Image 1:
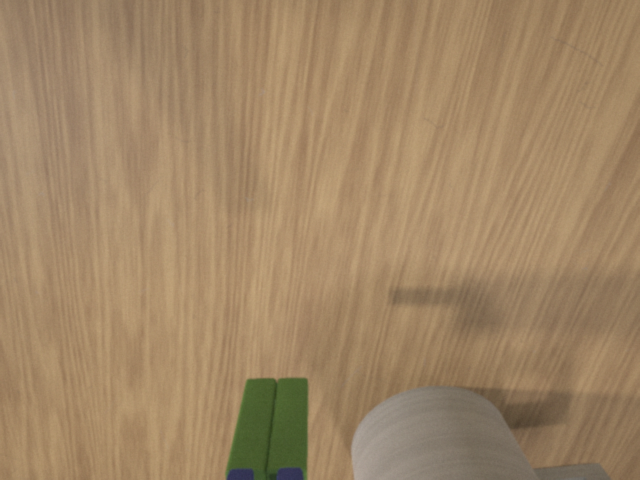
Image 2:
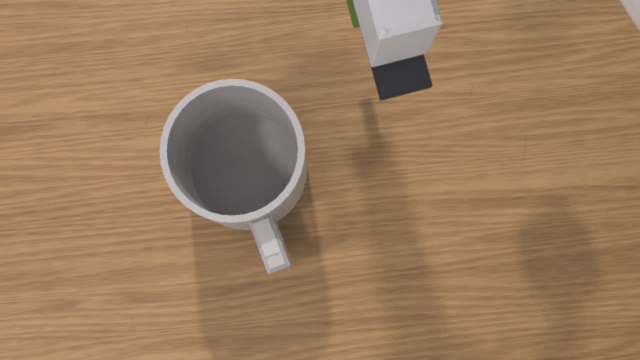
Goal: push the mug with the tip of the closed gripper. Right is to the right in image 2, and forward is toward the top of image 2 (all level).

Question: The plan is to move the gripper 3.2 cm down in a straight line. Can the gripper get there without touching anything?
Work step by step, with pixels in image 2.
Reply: Path of the gripper's tip: (356, 13) to (353, 30)
Height above the table: 5.0 cm to 1.8 cm
Nothing is in the way.
Answer: Yes.
